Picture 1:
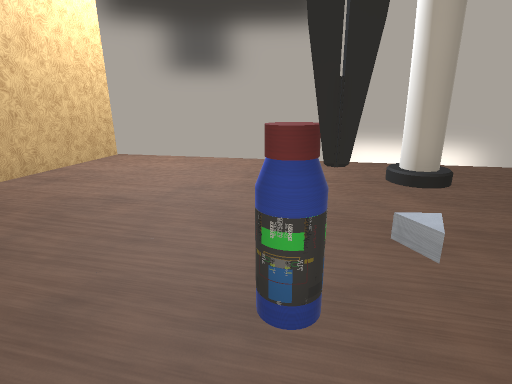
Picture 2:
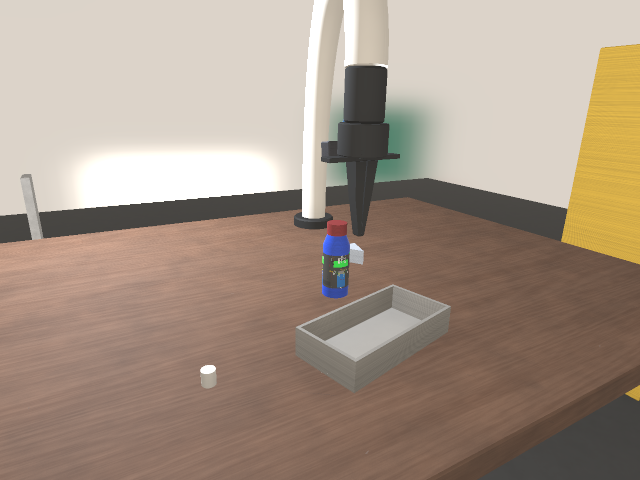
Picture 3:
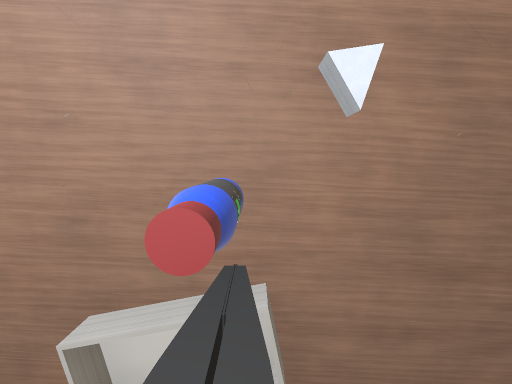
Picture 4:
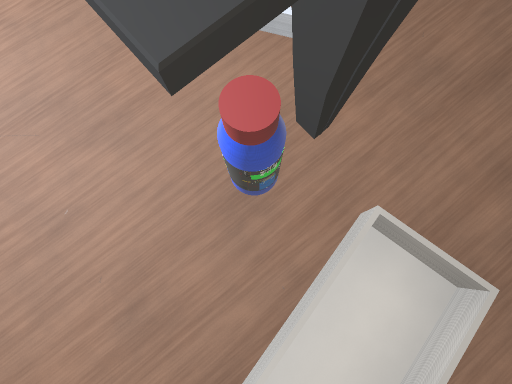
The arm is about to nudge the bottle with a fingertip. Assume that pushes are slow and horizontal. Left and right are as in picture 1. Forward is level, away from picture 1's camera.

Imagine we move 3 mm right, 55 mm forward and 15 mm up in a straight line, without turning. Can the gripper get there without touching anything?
No
